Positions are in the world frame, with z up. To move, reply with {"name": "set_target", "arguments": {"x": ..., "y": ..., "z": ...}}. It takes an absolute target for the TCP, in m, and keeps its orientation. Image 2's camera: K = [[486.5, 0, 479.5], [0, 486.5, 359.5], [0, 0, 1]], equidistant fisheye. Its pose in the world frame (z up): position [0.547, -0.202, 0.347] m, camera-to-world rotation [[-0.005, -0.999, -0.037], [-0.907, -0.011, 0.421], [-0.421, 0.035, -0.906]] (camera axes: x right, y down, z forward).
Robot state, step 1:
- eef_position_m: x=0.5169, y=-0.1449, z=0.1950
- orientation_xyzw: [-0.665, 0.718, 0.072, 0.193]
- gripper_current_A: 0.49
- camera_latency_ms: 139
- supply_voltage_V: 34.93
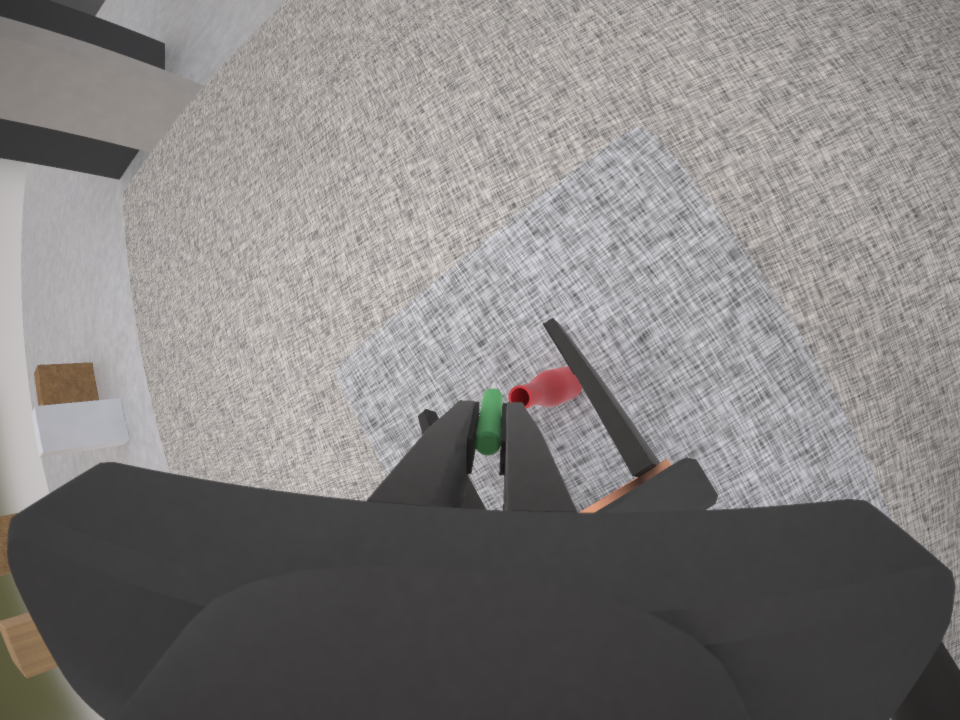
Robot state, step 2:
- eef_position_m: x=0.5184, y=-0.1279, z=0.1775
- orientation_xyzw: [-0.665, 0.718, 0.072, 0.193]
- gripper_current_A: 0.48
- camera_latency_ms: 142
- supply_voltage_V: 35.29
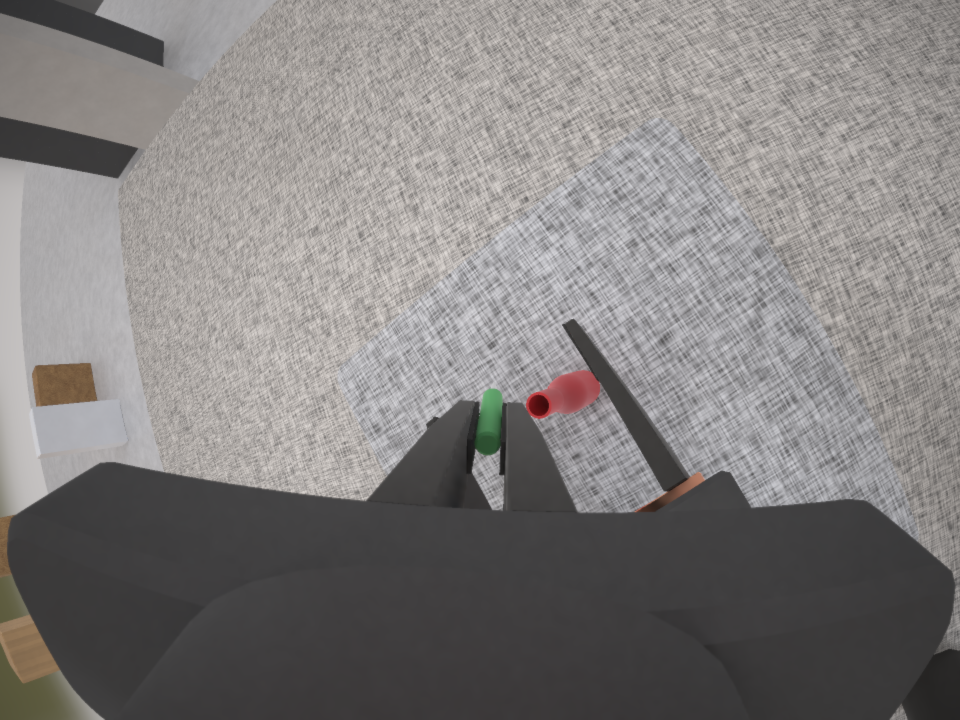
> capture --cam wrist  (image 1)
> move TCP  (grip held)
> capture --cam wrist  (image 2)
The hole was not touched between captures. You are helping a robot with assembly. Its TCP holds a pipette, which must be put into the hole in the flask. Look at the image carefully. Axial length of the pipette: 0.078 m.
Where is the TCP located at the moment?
x=0.5184, y=-0.1279, z=0.1775
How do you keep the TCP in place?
{"name": "set_target", "arguments": {"x": 0.5184, "y": -0.1279, "z": 0.1775}}
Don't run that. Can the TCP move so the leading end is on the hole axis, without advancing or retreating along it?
{"name": "set_target", "arguments": {"x": 0.5047, "y": -0.1420, "z": 0.1775}}
